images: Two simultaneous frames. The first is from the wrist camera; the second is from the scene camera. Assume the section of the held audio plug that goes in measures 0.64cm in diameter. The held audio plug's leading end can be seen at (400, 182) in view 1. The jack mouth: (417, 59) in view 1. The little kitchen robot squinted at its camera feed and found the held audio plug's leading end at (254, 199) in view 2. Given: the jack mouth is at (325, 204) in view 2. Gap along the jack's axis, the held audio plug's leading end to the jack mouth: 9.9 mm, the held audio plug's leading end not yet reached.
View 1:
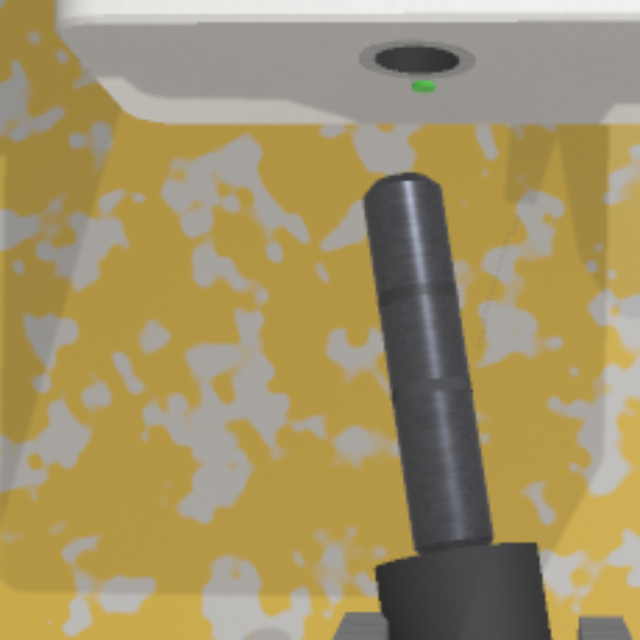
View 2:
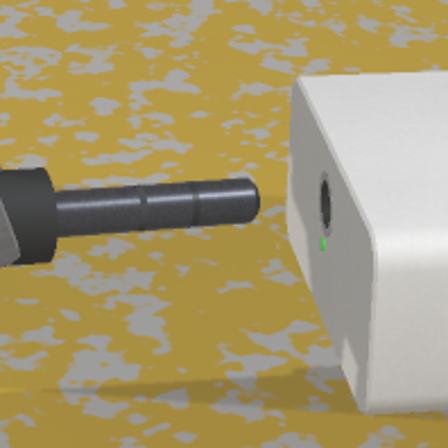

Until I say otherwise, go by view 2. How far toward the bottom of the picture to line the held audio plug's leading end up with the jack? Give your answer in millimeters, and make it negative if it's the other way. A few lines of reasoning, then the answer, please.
Tip at (254, 199), jack at (325, 204)
Gap along the axis ≈ 9.9 mm
Pushed straight in, it lands at (324, 196)
Its miss has a component of 7.6 px toward the top of the picture
Scale that way ≈ 7.19 px/mm
Offset = 7.6 / 7.19 = 1.1 mm
So: +1.1
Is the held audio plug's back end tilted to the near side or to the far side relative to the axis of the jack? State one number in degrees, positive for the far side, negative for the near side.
-10
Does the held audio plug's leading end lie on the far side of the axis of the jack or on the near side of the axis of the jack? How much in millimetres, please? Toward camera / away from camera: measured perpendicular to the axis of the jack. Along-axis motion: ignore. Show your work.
View 2: tip at (254, 199), jack at (325, 204)
View 1: tip at (400, 182), jack at (417, 59)
Let g be the gap along the axis, d the offset away from view 2's camera, and s the offset downward in view 2
s ≈ -1.1 mm
In view 2 it looks 9.8 mm out along the axis: 0.98 g + 0.2 d = 9.8
In view 1 it looks -1.2 mm across the axis (right is positive): -0.85 d + 0.52 s = -1.2
Solving: g = 9.8 mm, d = 0.7 mm
So: Far side, 0.7 mm
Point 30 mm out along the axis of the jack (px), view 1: (411, 438)
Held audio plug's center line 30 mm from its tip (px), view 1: (455, 556)
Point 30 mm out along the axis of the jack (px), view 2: (110, 214)
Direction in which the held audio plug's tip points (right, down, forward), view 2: [0.92, -0.05, 0.38]
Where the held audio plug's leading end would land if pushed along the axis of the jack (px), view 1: (402, 57)
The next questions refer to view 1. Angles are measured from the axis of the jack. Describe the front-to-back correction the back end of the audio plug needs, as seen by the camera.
Leaning away from the camera
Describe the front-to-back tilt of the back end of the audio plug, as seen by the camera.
Leaning toward the camera
